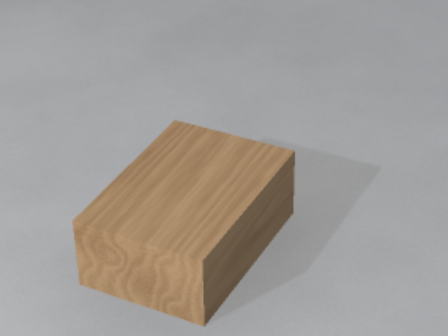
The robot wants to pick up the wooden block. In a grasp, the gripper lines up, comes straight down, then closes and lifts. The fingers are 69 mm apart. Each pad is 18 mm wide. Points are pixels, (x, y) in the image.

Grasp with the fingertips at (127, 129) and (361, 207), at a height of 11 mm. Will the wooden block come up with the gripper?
Yes.
